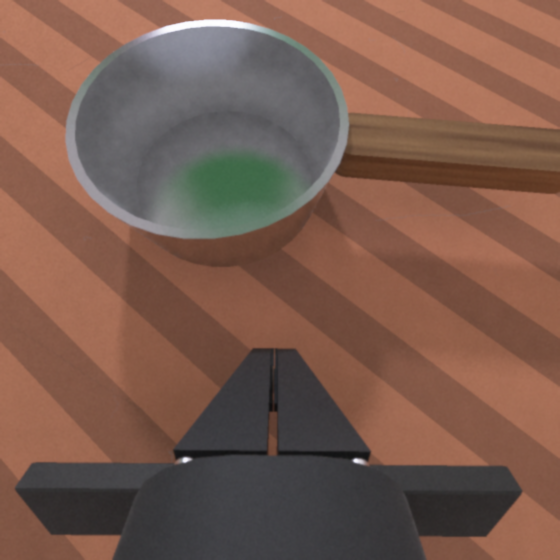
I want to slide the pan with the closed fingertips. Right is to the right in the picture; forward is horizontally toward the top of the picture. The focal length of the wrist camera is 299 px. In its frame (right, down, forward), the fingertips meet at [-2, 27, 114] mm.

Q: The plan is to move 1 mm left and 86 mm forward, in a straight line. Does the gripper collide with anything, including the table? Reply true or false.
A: true

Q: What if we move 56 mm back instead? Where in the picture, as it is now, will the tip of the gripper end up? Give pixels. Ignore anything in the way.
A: [273, 530]
